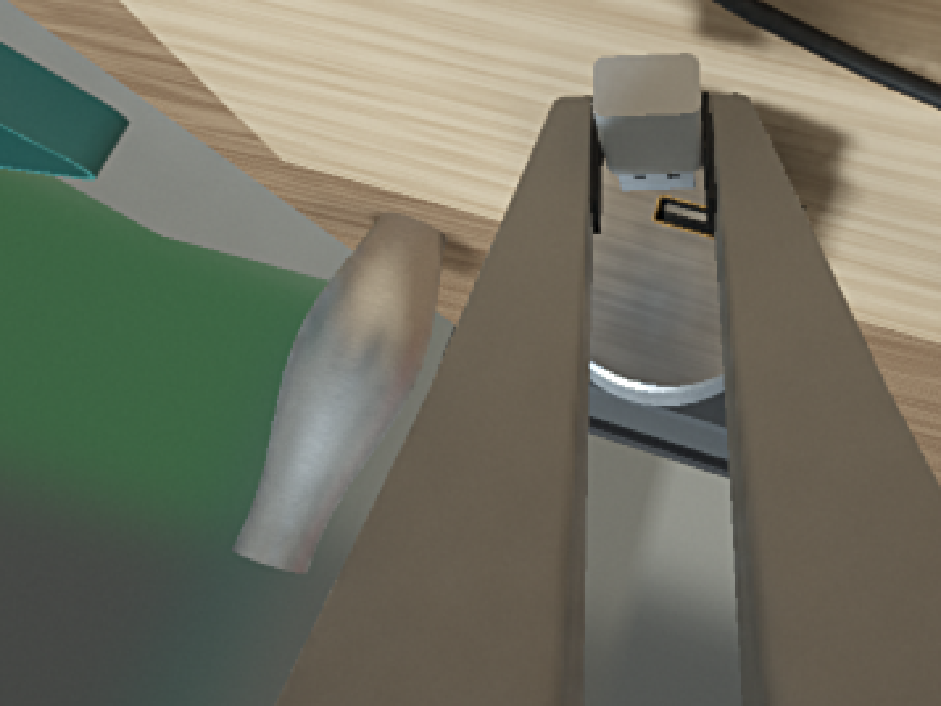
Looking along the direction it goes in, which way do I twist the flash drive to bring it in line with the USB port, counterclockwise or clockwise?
Twist it 17° clockwise.
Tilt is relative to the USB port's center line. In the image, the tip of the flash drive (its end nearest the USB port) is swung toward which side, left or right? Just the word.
right
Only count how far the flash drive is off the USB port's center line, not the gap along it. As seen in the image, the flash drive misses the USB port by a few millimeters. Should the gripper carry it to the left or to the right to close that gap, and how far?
To the right, 5.9 mm
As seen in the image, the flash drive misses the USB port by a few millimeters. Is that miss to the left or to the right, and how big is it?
To the left, 5.9 mm
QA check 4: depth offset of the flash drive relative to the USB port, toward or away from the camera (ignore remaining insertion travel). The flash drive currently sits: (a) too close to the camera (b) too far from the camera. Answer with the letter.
a
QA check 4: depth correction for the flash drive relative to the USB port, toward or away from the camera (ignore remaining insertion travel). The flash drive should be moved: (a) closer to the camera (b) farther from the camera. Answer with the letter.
b
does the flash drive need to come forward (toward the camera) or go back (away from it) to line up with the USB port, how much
back, 1.0 mm
